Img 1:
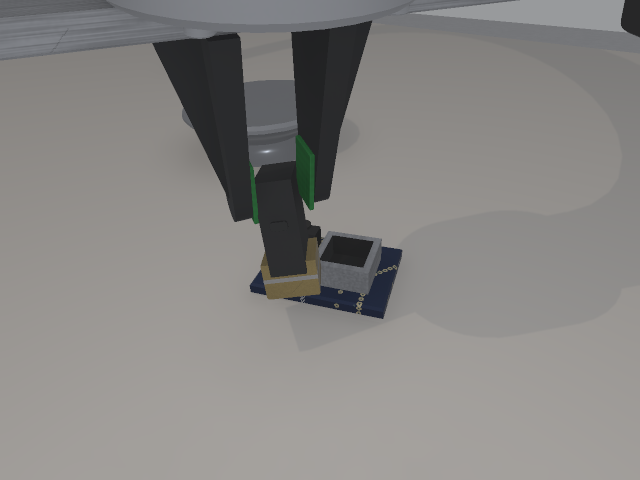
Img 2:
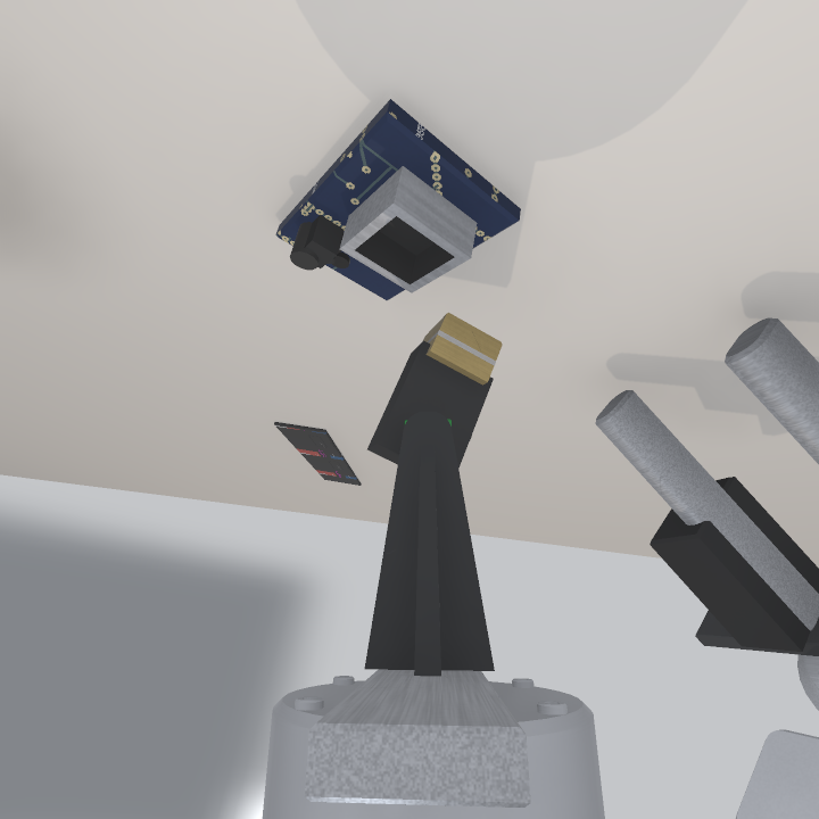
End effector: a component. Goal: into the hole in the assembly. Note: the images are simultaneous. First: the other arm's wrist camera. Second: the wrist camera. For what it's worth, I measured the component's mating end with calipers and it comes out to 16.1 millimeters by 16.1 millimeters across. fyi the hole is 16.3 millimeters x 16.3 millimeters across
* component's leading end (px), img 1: x=296, y=284
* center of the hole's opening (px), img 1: x=347, y=250
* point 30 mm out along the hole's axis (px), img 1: x=345, y=177
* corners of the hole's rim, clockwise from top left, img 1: x=332, y=235, x=373, y=241, x=363, y=267, x=318, y=260
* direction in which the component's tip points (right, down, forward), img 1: [0.14, 0.90, 0.40]
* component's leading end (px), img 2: x=463, y=337
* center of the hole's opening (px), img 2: x=403, y=253
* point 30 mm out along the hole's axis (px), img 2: x=376, y=373
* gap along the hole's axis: 5.0 mm
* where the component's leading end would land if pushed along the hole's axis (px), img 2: x=465, y=321
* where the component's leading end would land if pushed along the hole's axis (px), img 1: x=297, y=295
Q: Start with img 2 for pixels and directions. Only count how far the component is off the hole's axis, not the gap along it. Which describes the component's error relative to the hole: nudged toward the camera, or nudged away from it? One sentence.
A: It's nudged away from the camera.
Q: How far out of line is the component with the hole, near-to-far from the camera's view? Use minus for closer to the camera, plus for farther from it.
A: +23.1 mm
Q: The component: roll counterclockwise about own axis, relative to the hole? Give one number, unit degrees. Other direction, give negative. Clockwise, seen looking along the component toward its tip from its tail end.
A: 19
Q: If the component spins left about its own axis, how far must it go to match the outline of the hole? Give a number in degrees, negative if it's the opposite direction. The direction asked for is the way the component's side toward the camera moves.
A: -19
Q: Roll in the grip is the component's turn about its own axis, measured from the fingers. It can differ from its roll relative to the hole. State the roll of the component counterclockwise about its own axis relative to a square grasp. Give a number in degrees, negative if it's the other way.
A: -23
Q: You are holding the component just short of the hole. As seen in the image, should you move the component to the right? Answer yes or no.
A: No
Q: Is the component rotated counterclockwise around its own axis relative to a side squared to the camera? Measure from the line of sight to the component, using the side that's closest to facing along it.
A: no
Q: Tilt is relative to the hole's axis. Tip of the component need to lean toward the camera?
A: No
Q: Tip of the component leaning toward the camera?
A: Yes
